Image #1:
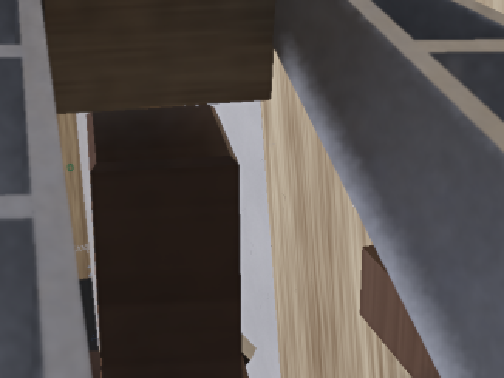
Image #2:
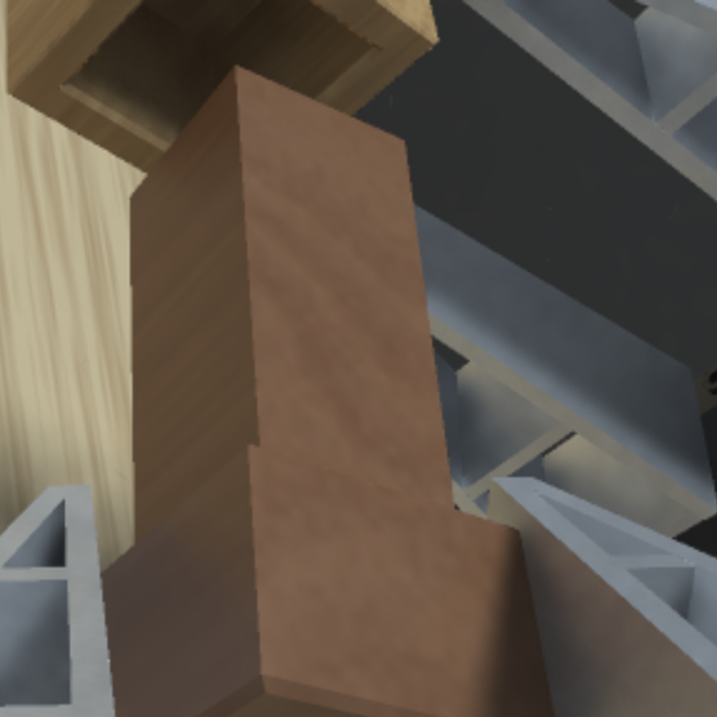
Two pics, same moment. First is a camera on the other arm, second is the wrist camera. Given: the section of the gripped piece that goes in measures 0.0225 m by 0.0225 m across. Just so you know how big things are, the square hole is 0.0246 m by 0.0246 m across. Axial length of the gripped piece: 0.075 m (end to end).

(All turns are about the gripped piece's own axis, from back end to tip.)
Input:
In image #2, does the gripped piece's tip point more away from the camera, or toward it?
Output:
Away

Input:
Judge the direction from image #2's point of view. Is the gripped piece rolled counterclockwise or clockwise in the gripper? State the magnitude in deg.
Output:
Clockwise, 28°

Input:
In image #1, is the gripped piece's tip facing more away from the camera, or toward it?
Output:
Toward
